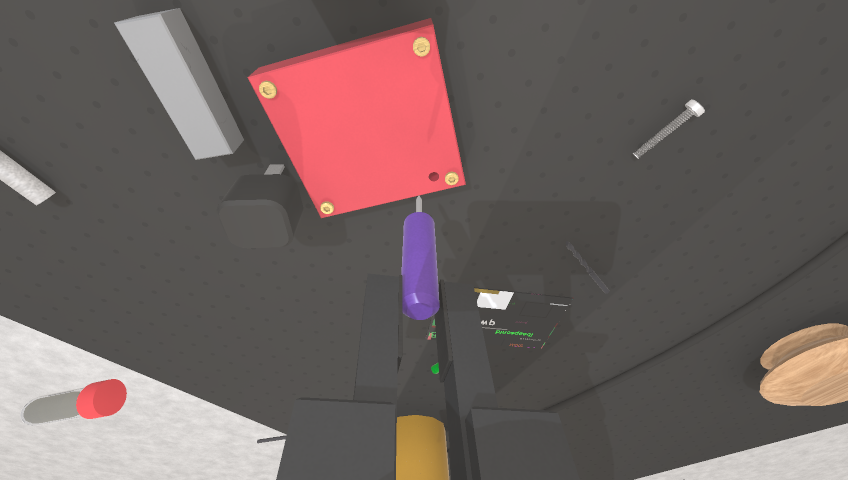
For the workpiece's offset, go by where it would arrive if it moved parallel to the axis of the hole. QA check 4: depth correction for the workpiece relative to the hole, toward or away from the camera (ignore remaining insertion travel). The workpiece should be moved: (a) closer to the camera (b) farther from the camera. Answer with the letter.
a
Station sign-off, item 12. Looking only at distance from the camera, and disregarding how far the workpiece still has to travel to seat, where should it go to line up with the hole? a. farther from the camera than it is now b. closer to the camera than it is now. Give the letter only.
b
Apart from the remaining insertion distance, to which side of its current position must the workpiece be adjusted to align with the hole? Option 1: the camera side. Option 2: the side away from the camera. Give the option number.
1
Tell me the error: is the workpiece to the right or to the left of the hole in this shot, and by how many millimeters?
To the left, 7.0 millimeters
